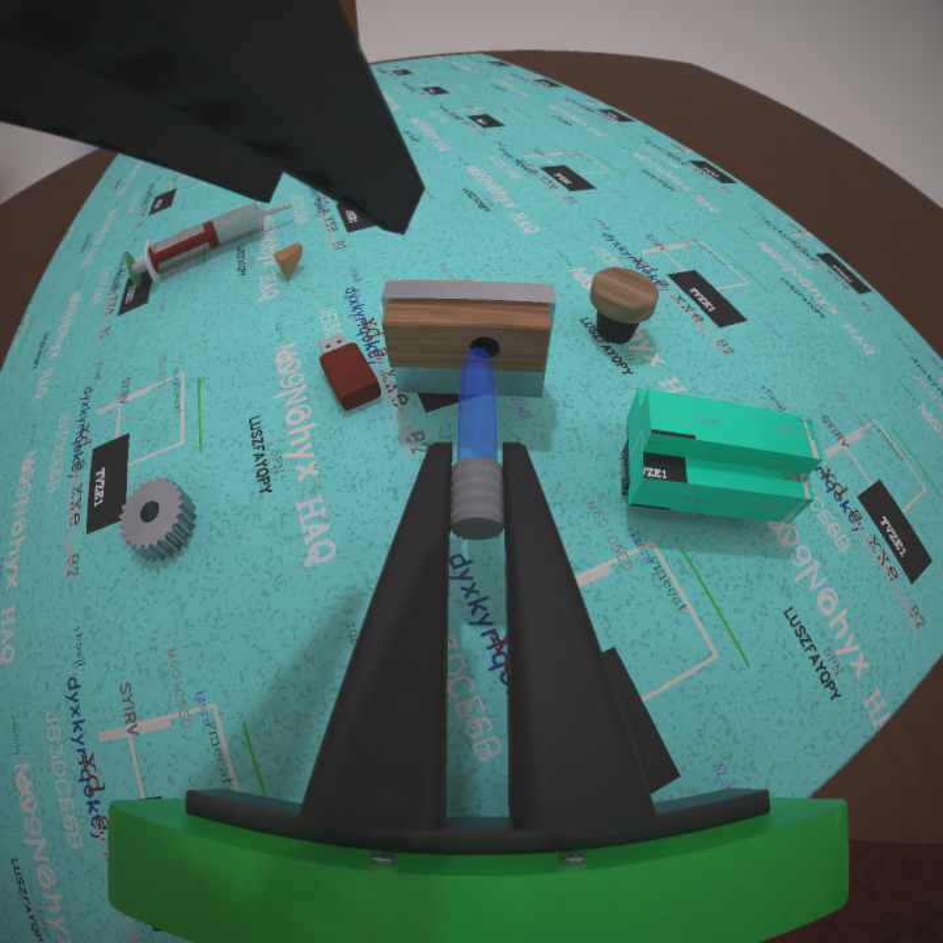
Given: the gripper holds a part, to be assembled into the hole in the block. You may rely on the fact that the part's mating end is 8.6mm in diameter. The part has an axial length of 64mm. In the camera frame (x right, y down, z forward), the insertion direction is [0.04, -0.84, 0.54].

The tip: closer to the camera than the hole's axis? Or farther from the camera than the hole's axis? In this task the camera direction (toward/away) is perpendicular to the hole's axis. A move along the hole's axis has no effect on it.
Farther
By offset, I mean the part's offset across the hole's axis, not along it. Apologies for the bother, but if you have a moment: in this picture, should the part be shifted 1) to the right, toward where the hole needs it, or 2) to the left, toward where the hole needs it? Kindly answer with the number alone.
1
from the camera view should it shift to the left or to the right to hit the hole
to the right
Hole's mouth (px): (484, 347)
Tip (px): (477, 356)
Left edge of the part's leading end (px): (465, 355)
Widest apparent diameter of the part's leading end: 24 px
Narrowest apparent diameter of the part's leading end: 17 px
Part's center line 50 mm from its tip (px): (477, 484)
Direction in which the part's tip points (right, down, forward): [0.00, -0.84, 0.55]
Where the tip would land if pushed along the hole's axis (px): (477, 351)
